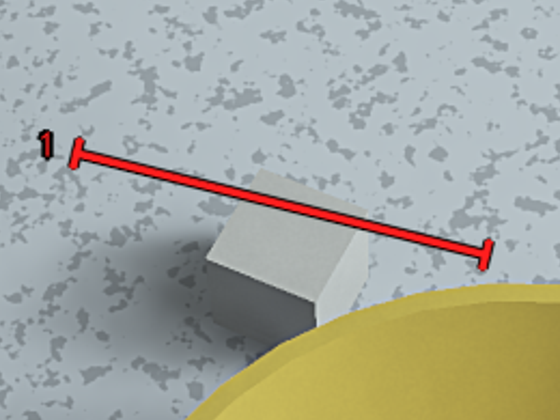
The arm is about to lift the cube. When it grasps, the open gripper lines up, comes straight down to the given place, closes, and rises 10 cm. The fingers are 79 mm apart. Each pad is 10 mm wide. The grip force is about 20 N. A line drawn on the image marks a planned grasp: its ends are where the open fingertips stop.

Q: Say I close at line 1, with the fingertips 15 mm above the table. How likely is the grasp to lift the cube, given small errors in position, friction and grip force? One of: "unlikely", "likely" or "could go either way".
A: likely
